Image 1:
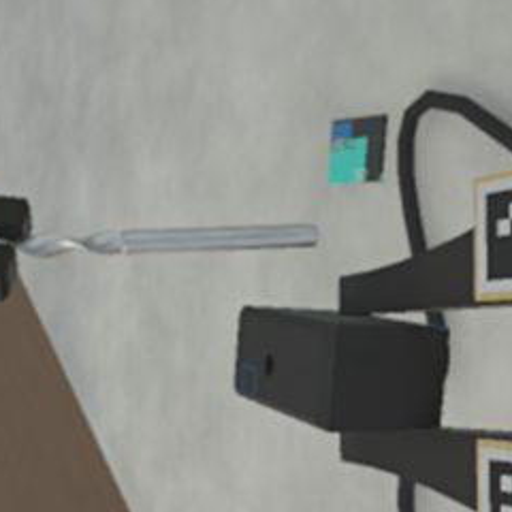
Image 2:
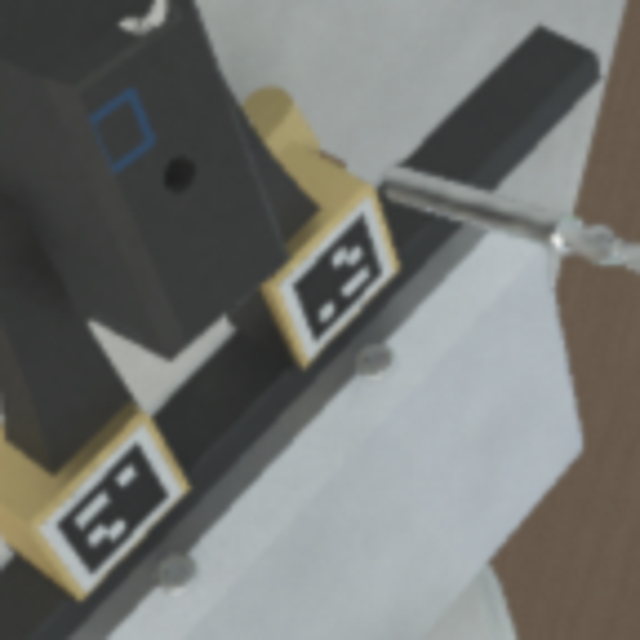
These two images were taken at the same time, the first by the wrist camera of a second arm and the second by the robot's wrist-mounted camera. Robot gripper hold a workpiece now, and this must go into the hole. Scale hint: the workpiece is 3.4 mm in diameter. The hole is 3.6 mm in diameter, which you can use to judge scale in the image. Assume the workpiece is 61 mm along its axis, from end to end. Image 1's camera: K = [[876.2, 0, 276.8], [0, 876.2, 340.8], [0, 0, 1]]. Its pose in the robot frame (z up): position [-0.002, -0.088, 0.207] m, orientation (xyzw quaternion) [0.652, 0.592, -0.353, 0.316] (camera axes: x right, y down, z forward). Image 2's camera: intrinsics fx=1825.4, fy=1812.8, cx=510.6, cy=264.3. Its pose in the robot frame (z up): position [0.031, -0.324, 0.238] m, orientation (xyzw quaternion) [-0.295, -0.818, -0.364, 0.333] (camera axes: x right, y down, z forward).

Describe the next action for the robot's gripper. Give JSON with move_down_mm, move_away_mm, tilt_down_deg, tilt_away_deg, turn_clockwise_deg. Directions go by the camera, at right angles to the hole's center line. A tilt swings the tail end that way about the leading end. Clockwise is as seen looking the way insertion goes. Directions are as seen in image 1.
{"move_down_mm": 20.3, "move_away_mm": 16.9, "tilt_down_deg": -6, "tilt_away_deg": -13, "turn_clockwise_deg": 0}
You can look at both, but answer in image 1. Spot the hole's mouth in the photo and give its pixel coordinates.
(269, 365)
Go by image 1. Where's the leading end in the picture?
(316, 235)
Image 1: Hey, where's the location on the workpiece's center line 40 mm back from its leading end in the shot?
(28, 246)
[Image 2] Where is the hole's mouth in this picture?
(179, 174)
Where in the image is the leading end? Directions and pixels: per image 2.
(396, 183)
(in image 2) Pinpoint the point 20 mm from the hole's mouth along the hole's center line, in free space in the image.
(335, 241)
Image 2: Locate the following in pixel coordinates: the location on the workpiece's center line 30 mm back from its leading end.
(588, 240)
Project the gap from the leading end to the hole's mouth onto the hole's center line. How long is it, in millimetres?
2.0 mm
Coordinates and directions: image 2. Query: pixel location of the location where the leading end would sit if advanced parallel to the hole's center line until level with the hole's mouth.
(382, 177)
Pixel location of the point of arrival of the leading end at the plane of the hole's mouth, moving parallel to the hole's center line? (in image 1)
(327, 236)
